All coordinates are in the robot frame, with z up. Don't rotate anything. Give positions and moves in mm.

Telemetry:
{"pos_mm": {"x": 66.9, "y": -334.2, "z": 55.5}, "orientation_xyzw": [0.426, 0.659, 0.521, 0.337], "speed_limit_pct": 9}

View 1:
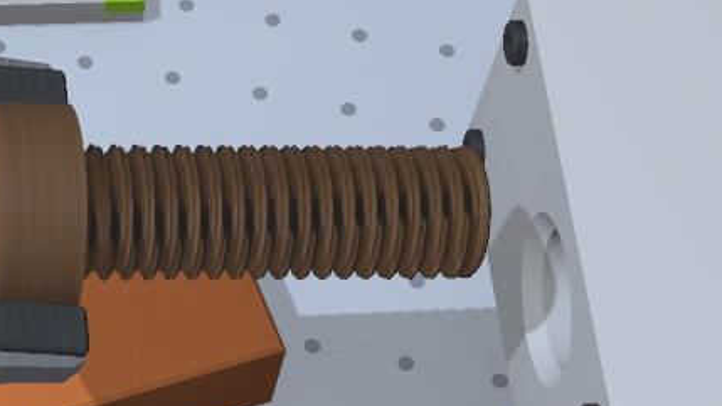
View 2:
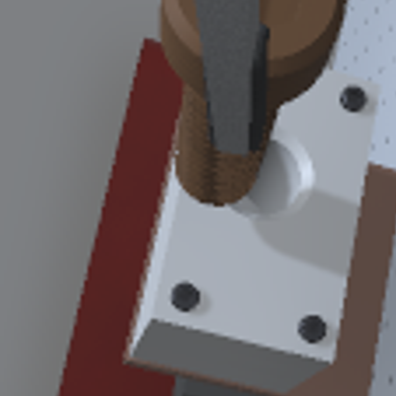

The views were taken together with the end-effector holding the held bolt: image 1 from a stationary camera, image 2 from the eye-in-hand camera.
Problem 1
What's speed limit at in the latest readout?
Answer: 9%
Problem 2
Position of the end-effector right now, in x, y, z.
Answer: {"x": 66.9, "y": -334.2, "z": 55.5}
